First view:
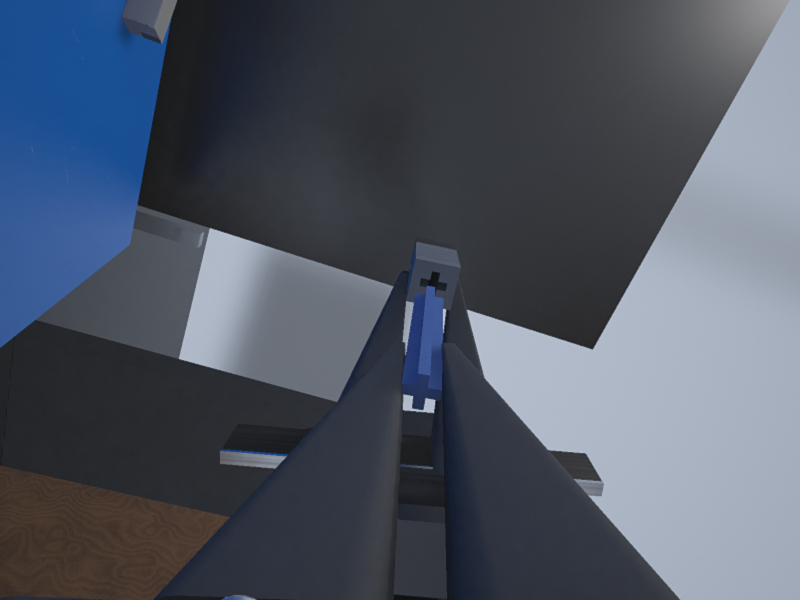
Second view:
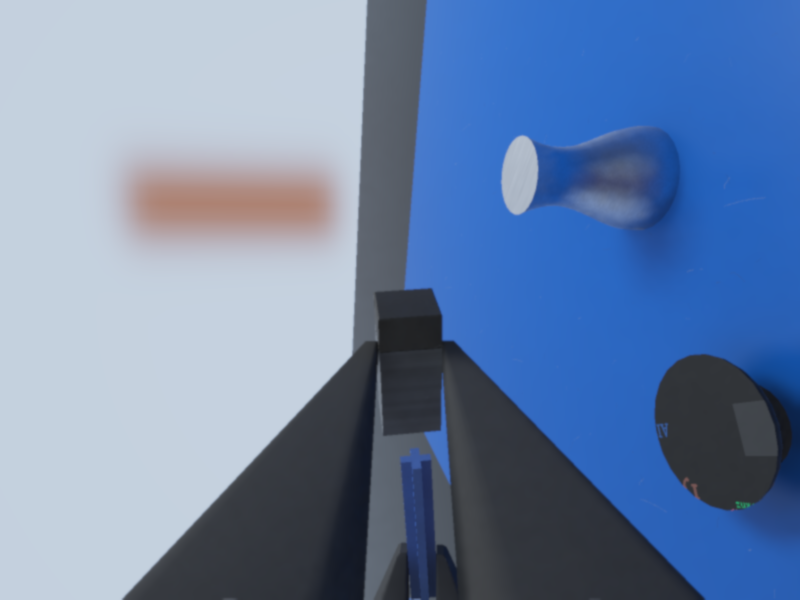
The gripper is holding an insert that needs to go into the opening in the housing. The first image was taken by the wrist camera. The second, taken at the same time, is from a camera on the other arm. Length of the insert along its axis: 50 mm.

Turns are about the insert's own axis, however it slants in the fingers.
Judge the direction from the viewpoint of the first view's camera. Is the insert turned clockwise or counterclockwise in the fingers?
clockwise

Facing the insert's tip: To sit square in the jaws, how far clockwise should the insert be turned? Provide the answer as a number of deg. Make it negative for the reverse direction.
9

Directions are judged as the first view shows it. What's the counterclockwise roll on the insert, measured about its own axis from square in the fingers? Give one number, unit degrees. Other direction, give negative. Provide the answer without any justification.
-9

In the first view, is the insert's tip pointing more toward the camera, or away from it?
away

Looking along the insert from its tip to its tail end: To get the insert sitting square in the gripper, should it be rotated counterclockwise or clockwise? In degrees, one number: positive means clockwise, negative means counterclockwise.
9
